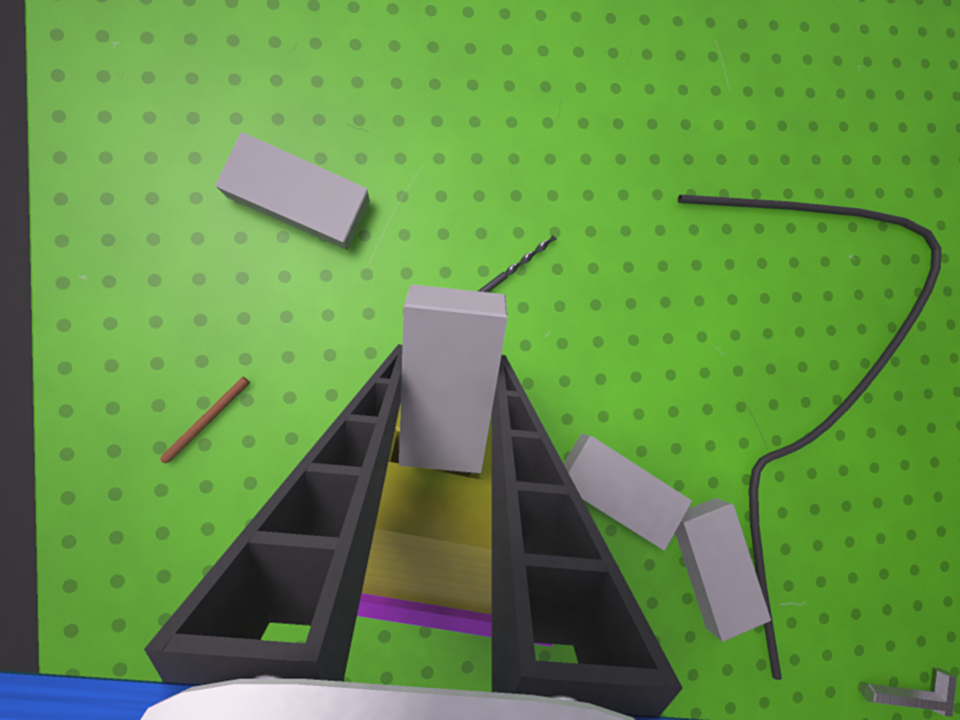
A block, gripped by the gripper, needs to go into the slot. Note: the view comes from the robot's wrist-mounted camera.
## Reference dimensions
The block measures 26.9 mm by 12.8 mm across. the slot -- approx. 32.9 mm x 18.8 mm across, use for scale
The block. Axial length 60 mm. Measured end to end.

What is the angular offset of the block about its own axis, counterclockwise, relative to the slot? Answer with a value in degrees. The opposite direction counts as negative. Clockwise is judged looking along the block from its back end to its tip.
0
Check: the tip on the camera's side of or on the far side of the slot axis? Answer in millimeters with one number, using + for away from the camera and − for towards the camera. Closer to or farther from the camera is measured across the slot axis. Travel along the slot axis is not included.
-14
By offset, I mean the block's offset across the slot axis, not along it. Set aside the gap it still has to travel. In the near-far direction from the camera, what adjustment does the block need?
Move it farther from the camera.
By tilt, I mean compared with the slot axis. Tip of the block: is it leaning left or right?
Right.
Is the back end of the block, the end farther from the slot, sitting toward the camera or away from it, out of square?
Toward the camera
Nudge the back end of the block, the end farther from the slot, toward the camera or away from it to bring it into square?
Away from it
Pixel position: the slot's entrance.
[437, 452]
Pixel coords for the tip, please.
[441, 456]
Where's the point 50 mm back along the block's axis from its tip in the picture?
[454, 329]
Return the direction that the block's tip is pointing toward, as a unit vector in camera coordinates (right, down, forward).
[-0.11, 0.82, 0.56]
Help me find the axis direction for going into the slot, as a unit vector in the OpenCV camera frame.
[-0.25, 0.86, 0.44]
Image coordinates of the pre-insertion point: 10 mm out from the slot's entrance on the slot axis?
[443, 431]
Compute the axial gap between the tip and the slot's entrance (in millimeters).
10 mm
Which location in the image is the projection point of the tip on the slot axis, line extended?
[443, 430]
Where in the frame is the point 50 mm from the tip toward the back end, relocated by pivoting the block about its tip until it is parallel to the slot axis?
[478, 324]
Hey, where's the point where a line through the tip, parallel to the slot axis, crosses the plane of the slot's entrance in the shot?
[435, 478]
